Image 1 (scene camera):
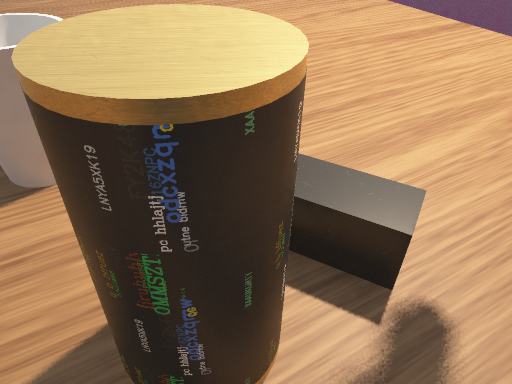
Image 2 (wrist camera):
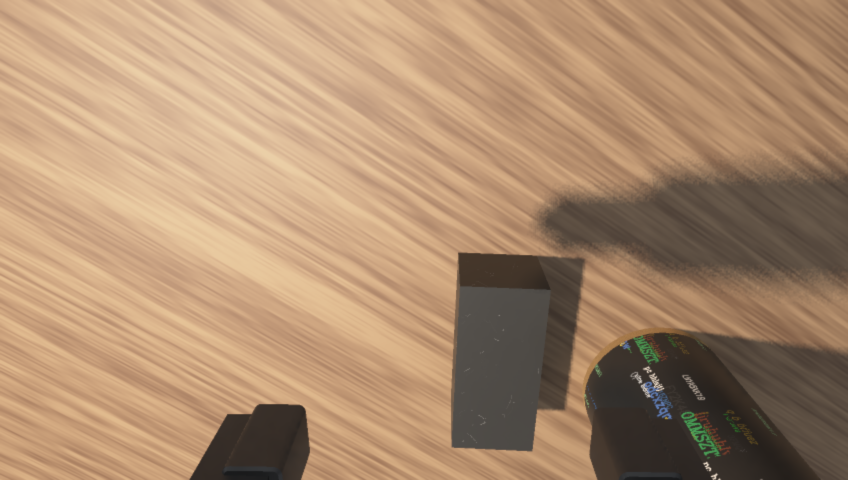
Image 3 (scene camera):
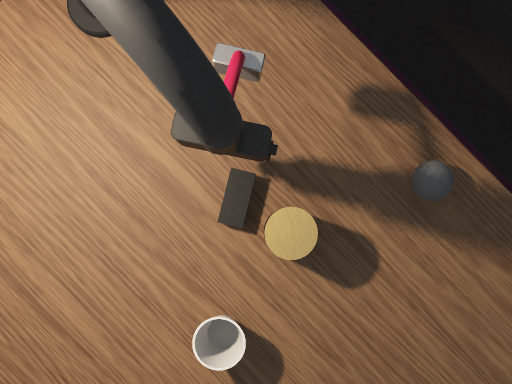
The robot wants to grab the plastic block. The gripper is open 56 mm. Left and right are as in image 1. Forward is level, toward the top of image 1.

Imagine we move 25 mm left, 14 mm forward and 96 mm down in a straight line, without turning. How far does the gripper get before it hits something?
All the way
